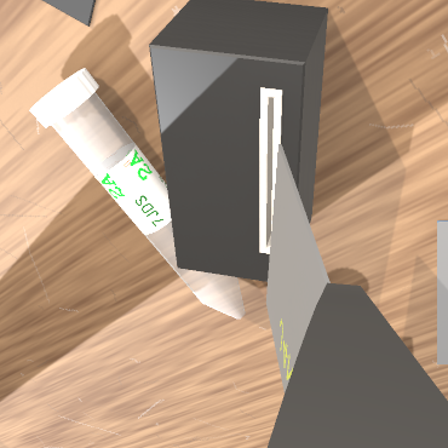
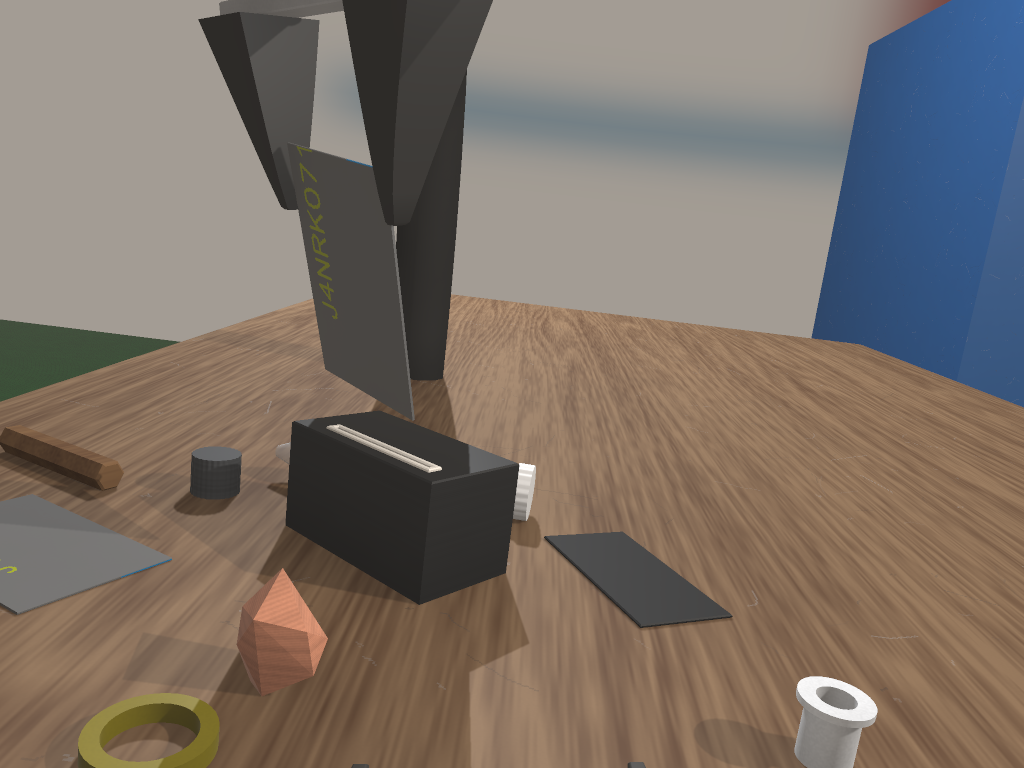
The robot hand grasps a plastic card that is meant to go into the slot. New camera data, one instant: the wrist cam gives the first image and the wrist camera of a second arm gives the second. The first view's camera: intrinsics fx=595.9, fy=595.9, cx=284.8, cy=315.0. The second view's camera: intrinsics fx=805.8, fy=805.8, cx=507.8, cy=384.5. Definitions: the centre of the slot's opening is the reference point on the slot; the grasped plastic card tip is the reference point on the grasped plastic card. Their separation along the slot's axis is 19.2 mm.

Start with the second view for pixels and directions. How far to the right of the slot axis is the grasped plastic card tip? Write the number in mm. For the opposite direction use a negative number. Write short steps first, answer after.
Tip at (367, 393), slot at (381, 445)
Gap along the axis ≈ 19.2 mm
Pushed straight in, it lands at (363, 444)
Its miss has a component of 18.1 px left
Scale that way ≈ 2.74 px/mm
Offset = 18.1 / 2.74 = 6.6 mm
So: -6.6
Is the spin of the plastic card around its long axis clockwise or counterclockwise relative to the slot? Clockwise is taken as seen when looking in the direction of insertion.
Clockwise
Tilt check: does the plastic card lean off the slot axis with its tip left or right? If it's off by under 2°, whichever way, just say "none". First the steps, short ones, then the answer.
Tip at (367, 393)
50 mm back along its center line: (349, 264)
If it were straight, that would be at (379, 255)
The difference has a component of 27.8 px left
At about 2.98 px/mm, that's 27.8 / 2.98 = 9.3 mm
Its tail end leans asin(9.3 / 50) = 11° that way, so its tip points right
So: Right
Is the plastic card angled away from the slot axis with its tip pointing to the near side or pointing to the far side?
Far side
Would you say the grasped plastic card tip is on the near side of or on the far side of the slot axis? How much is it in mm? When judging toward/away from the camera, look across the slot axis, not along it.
0.3 mm to the near side
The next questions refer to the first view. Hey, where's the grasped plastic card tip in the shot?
(272, 230)
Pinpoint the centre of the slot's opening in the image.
(269, 181)
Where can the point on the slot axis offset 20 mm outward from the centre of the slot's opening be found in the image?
(254, 218)
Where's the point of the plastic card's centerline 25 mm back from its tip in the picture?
(285, 279)
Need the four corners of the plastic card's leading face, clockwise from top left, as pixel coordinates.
(277, 148), (280, 148), (268, 298), (266, 298)
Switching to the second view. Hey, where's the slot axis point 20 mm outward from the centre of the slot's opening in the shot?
(385, 392)
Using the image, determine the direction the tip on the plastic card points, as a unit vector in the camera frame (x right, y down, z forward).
[0.03, 0.86, 0.50]
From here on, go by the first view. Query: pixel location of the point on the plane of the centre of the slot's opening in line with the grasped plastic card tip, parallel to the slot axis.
(285, 194)
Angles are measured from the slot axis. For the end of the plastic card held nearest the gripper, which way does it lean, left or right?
right
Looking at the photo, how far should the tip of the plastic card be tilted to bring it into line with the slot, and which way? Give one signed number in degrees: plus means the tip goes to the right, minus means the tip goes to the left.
17°
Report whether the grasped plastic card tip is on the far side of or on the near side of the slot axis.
Far side
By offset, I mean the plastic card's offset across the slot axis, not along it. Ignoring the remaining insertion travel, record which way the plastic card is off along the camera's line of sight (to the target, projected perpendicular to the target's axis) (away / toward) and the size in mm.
Away, 2.4 mm
